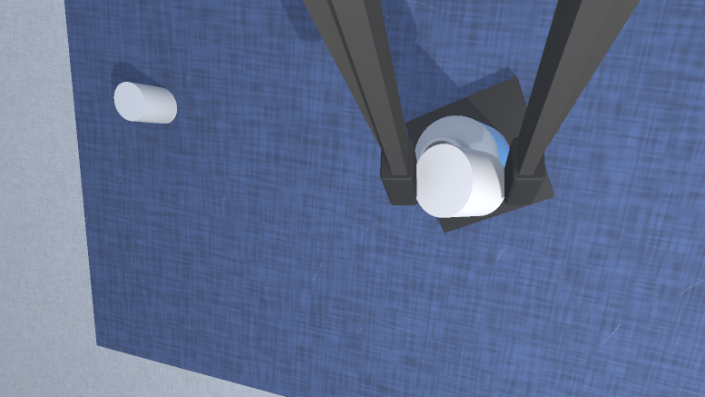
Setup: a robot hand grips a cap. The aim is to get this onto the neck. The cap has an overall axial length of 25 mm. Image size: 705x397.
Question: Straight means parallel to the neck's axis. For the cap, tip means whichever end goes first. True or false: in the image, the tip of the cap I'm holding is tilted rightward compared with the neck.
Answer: True
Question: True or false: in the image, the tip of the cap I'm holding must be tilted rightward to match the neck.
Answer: False
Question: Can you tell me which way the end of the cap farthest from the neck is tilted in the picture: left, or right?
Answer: Left
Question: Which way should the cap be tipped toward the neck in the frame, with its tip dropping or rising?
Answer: rising
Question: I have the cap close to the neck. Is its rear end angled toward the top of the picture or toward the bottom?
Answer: Top
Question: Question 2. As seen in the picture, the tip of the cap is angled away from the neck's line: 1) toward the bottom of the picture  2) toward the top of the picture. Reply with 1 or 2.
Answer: 1
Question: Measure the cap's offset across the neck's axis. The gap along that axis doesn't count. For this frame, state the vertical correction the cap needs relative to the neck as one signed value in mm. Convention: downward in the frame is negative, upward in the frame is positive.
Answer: +8 mm
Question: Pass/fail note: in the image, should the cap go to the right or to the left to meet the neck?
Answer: To the left
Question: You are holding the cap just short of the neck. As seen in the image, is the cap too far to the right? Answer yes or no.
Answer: Yes
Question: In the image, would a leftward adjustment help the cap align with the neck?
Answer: Yes
